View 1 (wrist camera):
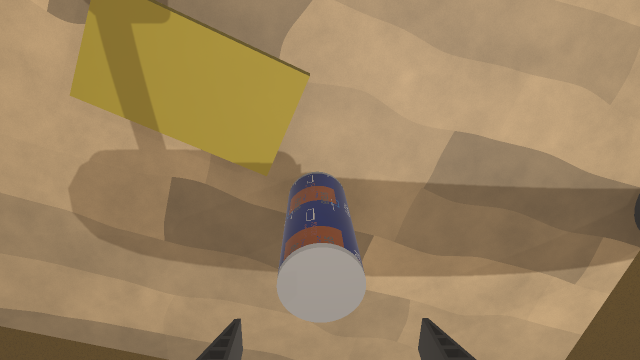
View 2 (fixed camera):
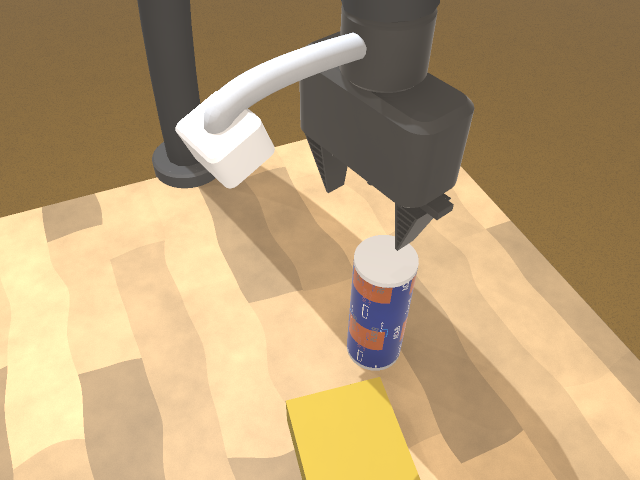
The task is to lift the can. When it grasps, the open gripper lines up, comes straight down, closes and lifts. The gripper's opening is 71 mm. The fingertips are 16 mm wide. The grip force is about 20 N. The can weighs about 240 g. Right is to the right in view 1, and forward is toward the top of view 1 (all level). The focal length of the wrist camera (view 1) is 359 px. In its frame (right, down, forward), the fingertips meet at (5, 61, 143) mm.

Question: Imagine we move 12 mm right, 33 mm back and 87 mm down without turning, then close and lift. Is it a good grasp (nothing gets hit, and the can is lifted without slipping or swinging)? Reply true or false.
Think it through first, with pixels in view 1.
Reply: Open fingertips: (287, 274) and (395, 274)
Their height above the table: 111 mm
Way in: a finger hits the can at (282, 304).
Answer: false

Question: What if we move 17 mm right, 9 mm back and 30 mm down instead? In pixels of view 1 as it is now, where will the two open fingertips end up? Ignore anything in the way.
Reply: (289, 301) and (434, 301)

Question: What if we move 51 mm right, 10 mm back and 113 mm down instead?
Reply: (343, 223) and (443, 224)
